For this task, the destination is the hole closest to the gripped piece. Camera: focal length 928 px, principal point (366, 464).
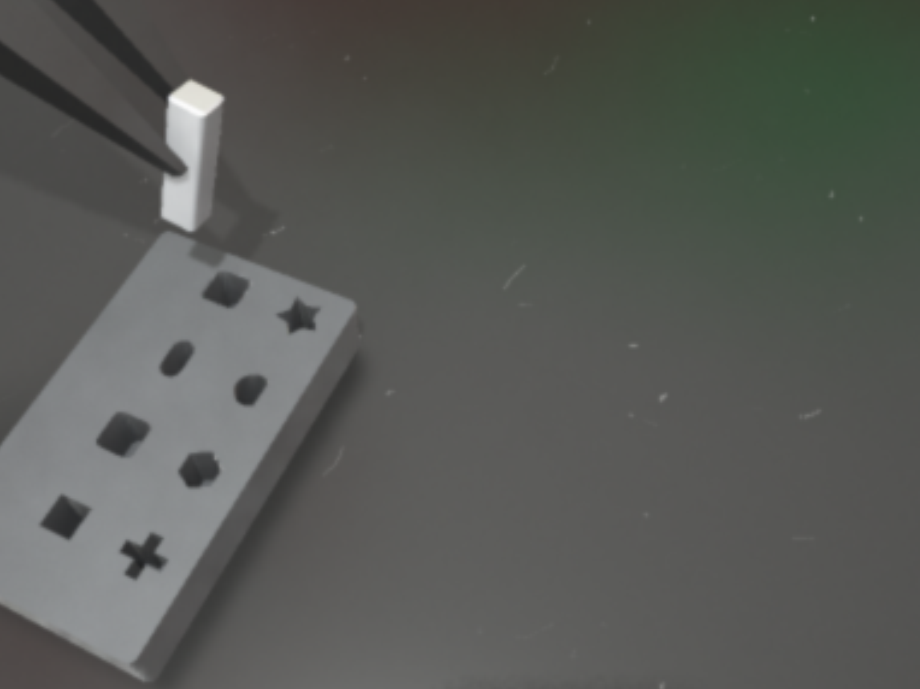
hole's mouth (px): (226, 288)
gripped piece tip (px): (186, 216)
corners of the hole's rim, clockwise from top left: (220, 267), (252, 280), (232, 309), (200, 295)
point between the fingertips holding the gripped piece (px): (198, 153)
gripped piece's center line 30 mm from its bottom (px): (194, 123)
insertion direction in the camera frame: [0.07, 0.45, 0.89]
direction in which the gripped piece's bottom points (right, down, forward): [-0.22, 0.57, 0.79]
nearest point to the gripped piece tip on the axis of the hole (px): (205, 223)
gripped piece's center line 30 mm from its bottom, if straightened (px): (157, 133)
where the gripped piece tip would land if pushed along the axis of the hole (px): (208, 281)
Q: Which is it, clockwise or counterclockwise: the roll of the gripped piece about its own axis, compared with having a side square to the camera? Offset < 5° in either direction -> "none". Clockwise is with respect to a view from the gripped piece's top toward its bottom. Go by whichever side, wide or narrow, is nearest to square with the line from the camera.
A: clockwise
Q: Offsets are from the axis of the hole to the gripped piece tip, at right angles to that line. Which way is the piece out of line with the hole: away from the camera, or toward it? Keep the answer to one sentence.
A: It is out of line away from the camera.
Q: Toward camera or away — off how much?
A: 4.6 mm away from the camera.
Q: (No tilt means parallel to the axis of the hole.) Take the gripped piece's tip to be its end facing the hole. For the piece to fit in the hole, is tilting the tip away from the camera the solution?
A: Yes
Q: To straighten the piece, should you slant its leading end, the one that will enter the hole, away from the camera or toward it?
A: away
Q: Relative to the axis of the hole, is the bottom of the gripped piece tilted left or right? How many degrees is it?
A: left, 19°
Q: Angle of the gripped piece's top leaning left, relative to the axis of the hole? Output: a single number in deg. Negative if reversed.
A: -19
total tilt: 19°
